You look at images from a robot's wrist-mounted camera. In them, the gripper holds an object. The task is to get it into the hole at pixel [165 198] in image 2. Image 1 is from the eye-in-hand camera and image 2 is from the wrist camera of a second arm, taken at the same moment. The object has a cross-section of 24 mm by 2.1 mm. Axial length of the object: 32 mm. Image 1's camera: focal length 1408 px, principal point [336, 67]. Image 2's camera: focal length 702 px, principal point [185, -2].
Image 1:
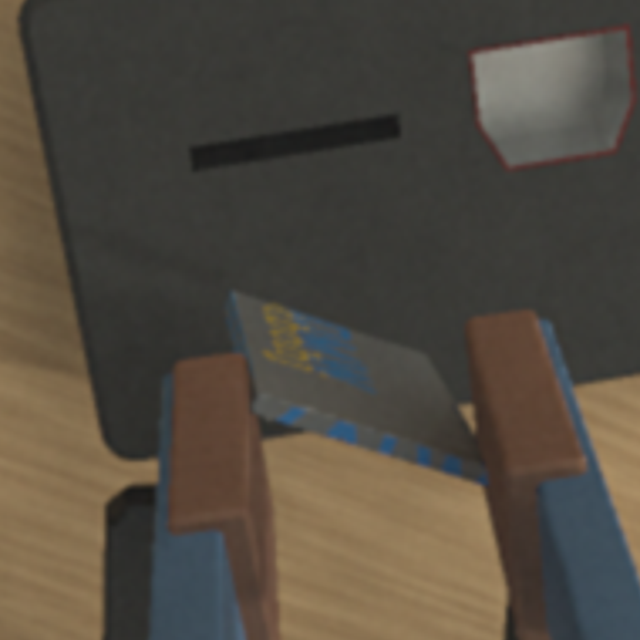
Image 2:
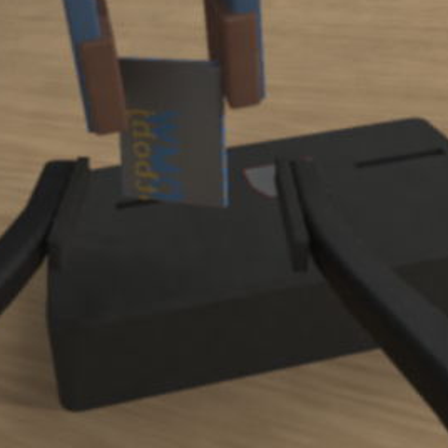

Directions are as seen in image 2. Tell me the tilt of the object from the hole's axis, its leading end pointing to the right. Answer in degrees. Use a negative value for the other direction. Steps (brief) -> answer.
Leading end at [173, 200]
30 mm back along its center line: [168, 68]
If it were straight, that would be at [161, 74]
The difference has a component of 7.9 px to the right
At about 4.73 px/mm, that's 7.9 / 4.73 = 1.7 mm
Its tail end leans asin(1.7 / 30) = 3° that way, so its leading end points to the left
Answer: -3
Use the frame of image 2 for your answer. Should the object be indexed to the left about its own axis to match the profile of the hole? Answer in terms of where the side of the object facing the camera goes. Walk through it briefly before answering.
Across its leading end, its midline runs from [124, 194] to [226, 207]
Matched to the hole, that would run from [119, 206] to [227, 195]
So it's rolled about 30° to the left
Answer: no
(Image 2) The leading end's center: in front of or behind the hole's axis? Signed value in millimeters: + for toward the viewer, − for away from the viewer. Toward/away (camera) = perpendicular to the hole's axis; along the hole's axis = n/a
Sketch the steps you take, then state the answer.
Image 2: leading end at [173, 200], hole at [165, 198]
Image 1: leading end at [326, 330], hole at [295, 142]
Let g be the gap along the axis, d the offset away from image 2's camera, and s the offset to the right in image 2
s ≈ 1.9 mm
In image 2 it looks -0.7 mm out along the axis: 0.86 g + 0.51 d = -0.7
In image 1 it looks 21.7 mm out along the axis: 0.31 g - 0.94 d + 0.16 s = 21.7
Solving: g = 10.6 mm, d = -19.3 mm
Answer: 19.3
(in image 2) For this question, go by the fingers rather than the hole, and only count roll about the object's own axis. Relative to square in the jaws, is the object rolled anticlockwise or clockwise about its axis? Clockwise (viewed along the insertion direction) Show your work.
Across its leading end, its midline runs from [124, 194] to [226, 207]
Square in the fingers, that would run from [119, 206] to [227, 195]
So it's rolled about 29° clockwise
Answer: clockwise
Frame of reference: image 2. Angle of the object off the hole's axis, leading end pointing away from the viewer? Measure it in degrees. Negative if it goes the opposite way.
-7
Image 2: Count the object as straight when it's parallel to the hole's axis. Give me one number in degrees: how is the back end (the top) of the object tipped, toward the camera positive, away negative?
-7°
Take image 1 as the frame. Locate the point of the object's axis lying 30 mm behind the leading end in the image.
[371, 432]
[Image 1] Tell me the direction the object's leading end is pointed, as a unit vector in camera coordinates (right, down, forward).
[-0.15, -0.13, 0.98]
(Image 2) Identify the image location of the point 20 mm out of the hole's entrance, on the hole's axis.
[158, 125]
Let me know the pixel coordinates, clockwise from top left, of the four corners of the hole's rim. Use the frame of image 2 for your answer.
[115, 203], [213, 186], [215, 193], [116, 210]
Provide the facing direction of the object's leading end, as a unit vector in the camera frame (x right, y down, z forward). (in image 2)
[0.04, 0.99, 0.14]
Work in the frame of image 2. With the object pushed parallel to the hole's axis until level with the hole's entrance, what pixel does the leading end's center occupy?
[178, 242]
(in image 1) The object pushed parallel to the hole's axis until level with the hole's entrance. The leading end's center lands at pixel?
[318, 292]
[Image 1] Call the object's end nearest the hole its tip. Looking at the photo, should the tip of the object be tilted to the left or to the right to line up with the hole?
To the right.
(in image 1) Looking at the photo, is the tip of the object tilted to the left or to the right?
To the left.
